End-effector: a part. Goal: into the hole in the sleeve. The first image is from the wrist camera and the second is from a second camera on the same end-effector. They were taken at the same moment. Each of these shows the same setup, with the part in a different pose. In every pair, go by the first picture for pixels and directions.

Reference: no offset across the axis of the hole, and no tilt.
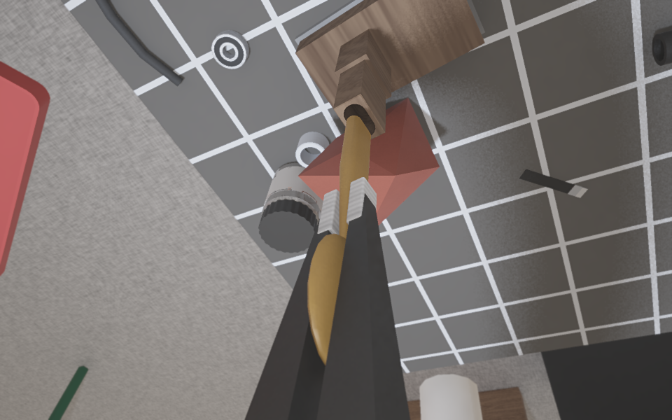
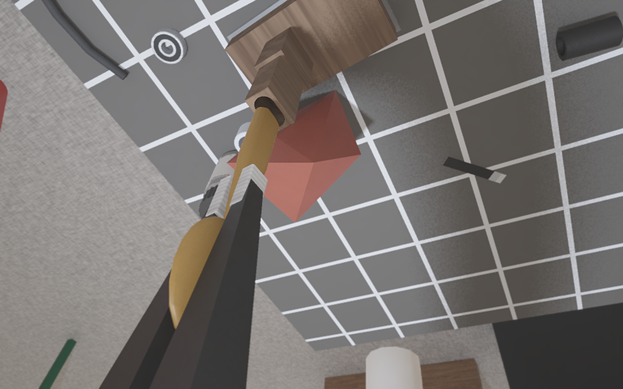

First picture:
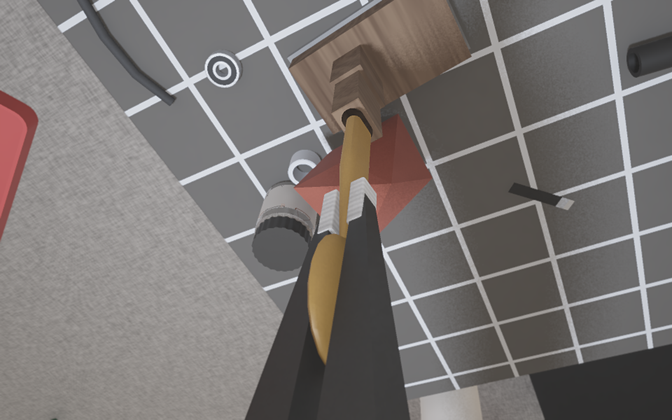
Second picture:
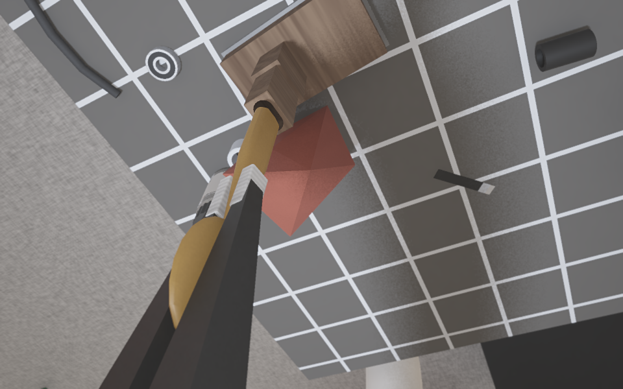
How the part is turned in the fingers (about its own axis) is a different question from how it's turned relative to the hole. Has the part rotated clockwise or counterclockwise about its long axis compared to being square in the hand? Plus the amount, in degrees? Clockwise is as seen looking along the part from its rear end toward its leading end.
0 deg
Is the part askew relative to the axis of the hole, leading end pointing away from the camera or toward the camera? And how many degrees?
Toward, 5 deg
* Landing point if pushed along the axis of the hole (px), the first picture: x=359, y=120

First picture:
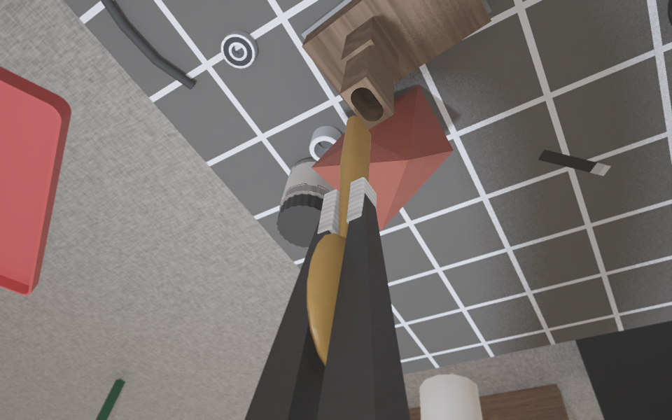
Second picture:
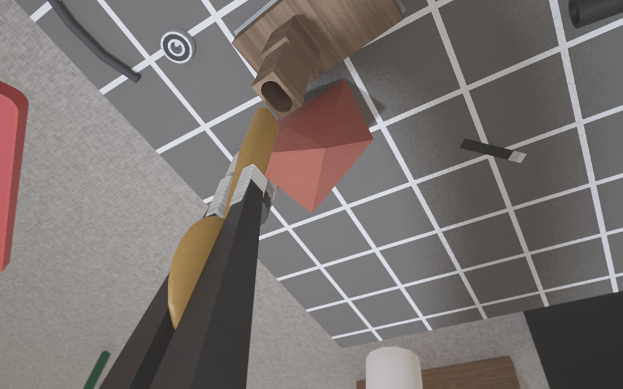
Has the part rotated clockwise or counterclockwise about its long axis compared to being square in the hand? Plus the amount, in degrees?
0 deg
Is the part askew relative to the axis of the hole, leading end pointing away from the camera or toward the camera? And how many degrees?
0 deg
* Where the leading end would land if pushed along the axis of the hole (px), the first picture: x=360, y=116
